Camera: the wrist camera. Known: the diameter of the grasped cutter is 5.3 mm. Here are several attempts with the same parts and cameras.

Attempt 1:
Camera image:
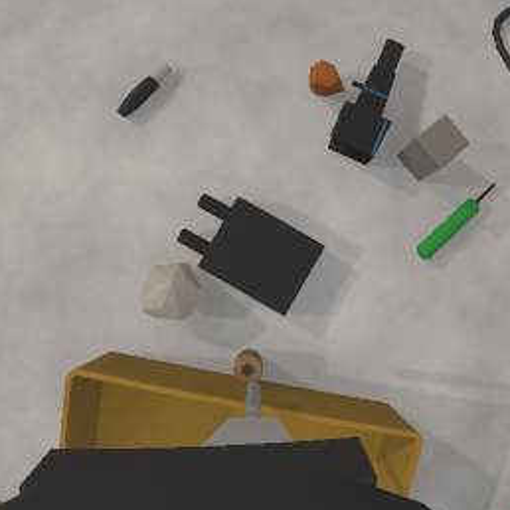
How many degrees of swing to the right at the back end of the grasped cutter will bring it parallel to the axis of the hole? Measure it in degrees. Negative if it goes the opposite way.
0
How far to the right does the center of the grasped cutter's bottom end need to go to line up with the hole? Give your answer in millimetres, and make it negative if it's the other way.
-3
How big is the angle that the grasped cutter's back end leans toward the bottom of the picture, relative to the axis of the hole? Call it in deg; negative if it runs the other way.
7
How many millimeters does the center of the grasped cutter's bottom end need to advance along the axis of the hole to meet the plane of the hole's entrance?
Hard to tell from nearly end-on: about 11 to 34 mm. A side view would help.

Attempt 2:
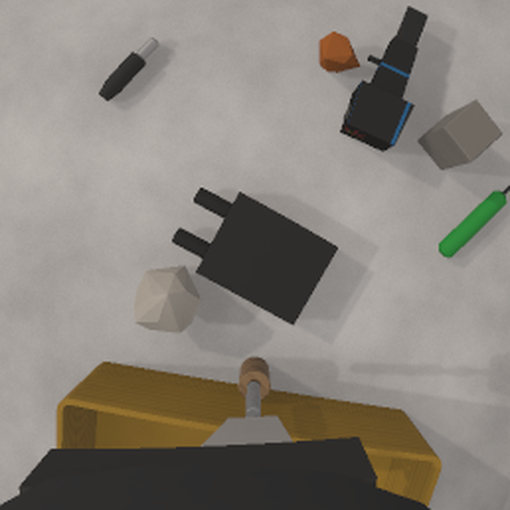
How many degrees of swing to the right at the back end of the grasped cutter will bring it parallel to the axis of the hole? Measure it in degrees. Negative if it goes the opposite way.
0
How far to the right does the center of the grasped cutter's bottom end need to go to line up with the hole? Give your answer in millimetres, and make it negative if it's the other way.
0
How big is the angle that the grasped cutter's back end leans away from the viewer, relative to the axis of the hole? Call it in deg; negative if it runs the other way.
0
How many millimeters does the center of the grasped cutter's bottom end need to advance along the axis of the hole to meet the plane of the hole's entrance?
Hard to tell at this size: about 0 to 15 mm. A closer look would help.

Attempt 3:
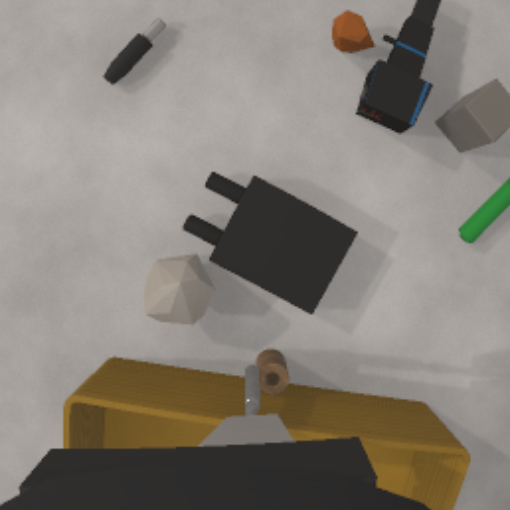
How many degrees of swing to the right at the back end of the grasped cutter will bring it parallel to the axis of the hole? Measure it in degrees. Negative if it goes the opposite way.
0
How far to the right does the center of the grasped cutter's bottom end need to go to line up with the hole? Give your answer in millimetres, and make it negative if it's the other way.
8
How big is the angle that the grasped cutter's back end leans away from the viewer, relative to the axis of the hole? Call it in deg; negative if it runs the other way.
7
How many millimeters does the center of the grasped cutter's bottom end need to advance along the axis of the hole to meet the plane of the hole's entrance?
Hard to tell at this size: about 0 to 5 mm. A closer look would help.

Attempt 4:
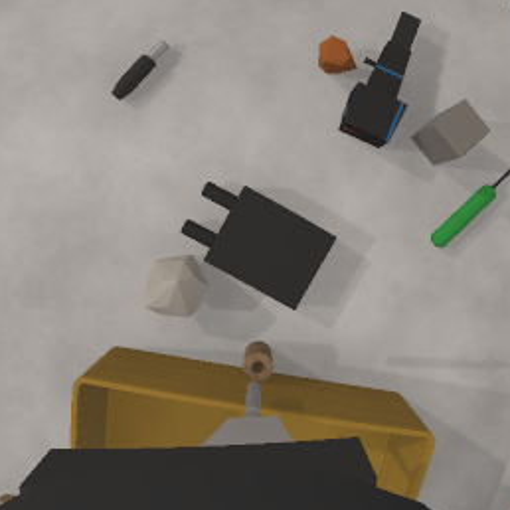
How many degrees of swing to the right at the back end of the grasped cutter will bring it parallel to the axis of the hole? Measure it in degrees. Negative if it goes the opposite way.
0
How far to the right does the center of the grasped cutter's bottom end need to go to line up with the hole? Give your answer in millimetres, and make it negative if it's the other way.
2
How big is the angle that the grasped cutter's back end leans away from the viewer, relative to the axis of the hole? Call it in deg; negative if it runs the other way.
0
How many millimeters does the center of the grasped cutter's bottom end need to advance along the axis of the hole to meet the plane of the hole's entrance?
Hard to tell at this size: about 7 to 29 mm. A closer look would help.
